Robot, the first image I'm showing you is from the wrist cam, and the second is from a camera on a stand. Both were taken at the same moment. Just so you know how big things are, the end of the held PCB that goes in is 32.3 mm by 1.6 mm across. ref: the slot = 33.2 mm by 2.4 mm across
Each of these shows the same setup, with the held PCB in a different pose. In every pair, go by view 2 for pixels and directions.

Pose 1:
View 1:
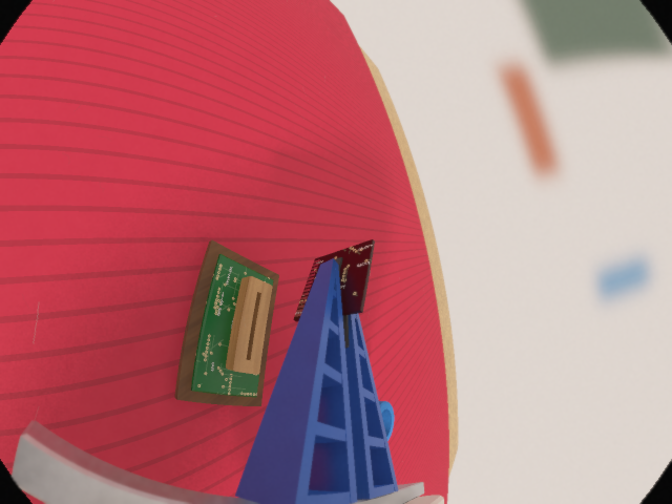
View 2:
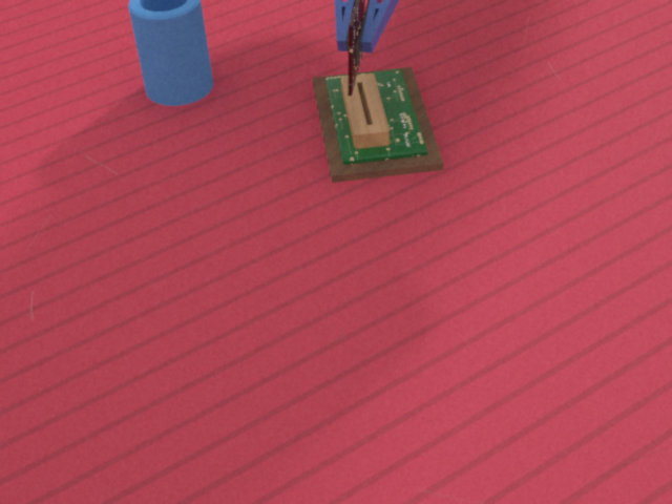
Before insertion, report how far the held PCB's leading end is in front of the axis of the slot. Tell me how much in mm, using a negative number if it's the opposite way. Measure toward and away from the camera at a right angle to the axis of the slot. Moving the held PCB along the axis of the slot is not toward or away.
17.8
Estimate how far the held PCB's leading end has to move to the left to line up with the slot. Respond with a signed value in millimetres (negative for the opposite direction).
-3.0
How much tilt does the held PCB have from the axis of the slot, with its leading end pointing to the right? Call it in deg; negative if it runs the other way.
-3.2
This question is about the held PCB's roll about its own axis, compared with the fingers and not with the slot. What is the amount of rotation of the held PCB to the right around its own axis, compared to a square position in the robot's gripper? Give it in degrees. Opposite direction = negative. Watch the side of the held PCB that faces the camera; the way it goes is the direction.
2.1
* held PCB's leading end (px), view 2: (355, 73)
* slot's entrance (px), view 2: (364, 102)
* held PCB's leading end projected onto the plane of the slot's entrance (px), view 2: (358, 127)
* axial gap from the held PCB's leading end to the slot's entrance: 26.2 mm

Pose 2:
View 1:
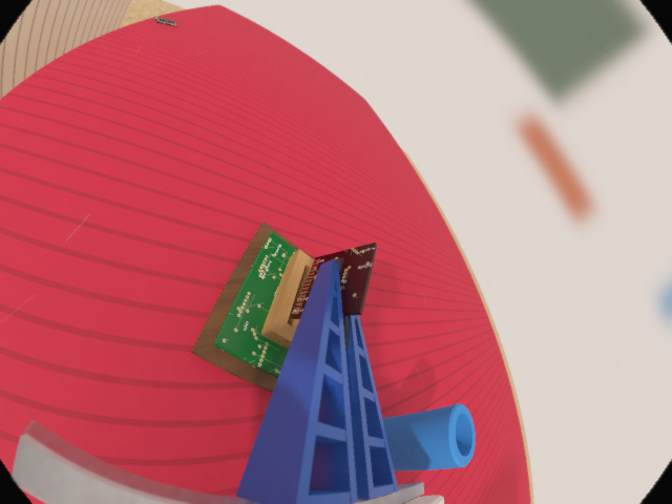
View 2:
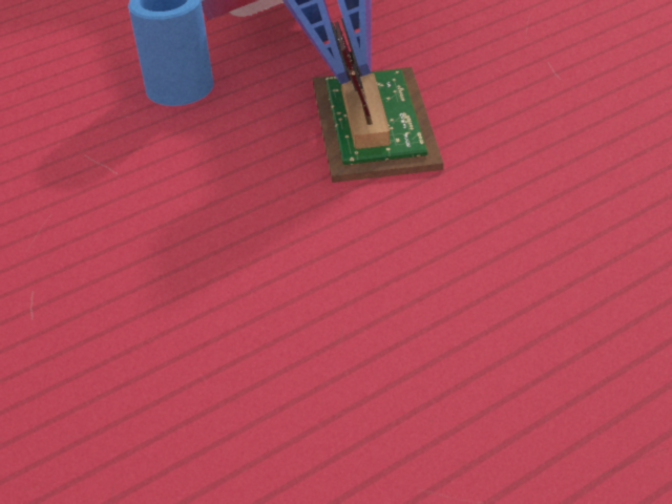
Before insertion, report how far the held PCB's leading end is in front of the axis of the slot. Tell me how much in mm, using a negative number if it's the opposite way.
2.3
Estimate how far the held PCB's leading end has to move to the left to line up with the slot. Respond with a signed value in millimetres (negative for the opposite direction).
0.1
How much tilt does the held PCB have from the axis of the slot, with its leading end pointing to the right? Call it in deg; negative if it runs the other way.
17.1
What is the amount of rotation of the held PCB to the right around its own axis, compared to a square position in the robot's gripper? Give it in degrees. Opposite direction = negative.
0.0
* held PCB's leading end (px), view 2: (364, 100)
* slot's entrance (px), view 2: (364, 102)
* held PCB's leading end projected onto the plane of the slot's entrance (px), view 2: (364, 105)
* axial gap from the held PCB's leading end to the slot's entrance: 2.8 mm

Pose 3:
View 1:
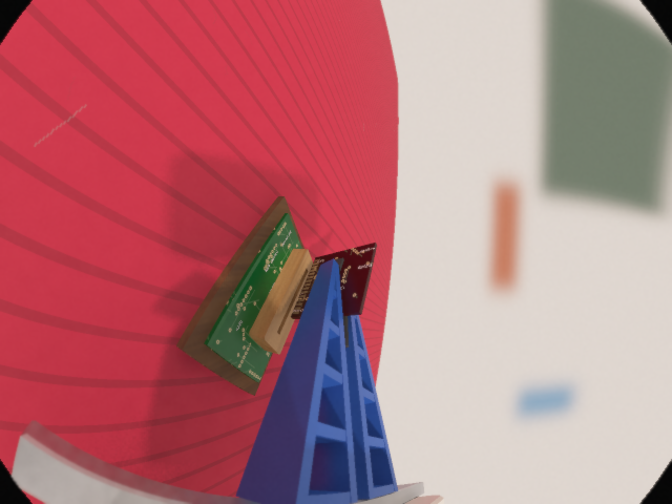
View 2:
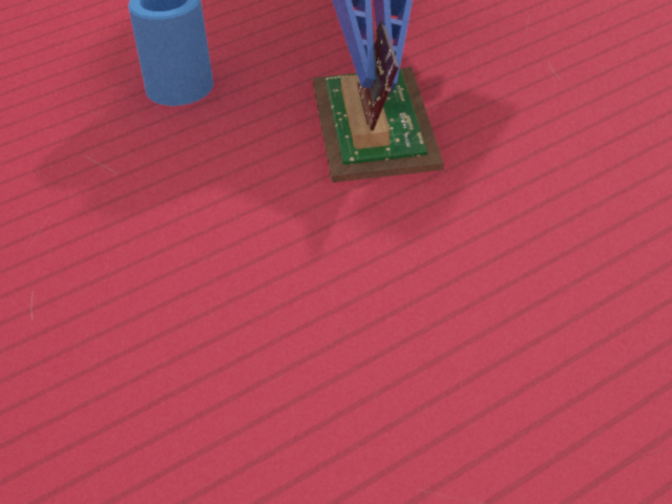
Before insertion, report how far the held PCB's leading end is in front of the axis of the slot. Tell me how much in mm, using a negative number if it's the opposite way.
7.6
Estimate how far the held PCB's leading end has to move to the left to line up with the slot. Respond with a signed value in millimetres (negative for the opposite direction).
0.4
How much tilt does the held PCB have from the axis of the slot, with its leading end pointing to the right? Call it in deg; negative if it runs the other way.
-20.4
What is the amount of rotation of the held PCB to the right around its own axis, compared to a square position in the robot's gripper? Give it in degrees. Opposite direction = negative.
0.0
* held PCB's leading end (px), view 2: (365, 109)
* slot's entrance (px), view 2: (364, 102)
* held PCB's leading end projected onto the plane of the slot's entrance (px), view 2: (365, 112)
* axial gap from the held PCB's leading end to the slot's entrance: 2.0 mm
